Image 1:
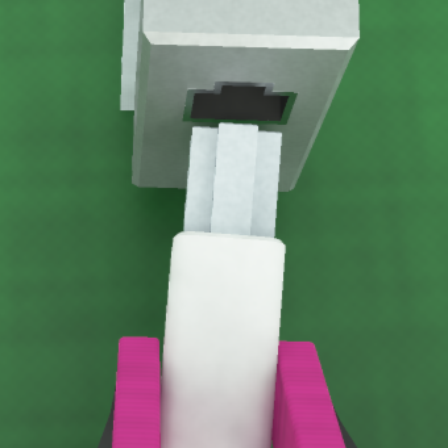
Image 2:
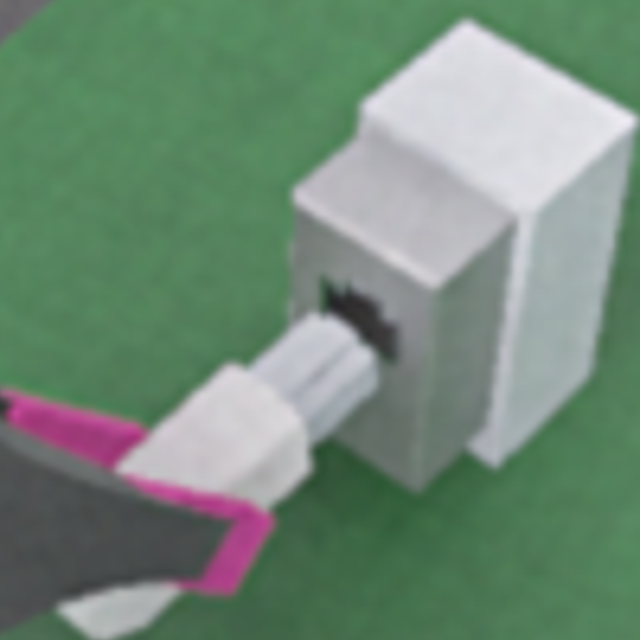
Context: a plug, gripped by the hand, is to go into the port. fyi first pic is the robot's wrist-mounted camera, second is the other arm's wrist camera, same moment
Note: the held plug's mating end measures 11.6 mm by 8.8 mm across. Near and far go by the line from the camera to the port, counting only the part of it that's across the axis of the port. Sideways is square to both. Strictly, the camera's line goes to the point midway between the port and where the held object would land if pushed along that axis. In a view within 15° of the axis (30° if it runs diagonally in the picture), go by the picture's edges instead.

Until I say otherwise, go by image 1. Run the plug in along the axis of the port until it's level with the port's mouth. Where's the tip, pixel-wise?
[235, 118]

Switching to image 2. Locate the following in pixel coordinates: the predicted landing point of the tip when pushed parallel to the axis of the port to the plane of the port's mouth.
[358, 336]

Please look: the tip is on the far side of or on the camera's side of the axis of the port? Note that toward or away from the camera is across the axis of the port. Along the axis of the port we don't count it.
far side

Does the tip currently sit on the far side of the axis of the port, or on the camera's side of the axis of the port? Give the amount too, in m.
far side, 0.0028 m

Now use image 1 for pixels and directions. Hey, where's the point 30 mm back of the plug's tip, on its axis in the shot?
[217, 357]

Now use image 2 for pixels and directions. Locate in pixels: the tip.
[346, 347]

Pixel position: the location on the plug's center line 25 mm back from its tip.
[220, 463]

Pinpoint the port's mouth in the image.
[359, 321]

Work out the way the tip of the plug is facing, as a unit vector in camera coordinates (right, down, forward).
[0.69, -0.61, 0.39]

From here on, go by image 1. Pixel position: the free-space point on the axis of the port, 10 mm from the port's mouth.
[237, 177]

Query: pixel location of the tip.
[235, 136]

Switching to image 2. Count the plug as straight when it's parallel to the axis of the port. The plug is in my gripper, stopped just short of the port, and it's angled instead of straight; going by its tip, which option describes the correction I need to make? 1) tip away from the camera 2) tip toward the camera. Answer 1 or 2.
1

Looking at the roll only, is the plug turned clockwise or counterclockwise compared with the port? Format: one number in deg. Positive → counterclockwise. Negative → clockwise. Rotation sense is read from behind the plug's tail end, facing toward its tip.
2

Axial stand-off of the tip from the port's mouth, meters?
0.0027 m

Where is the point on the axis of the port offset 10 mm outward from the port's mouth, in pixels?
[313, 362]

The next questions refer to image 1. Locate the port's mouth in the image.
[238, 107]

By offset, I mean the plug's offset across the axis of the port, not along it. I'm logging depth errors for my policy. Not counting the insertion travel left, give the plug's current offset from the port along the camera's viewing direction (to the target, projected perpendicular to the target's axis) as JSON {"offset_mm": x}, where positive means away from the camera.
{"offset_mm": 3.1}
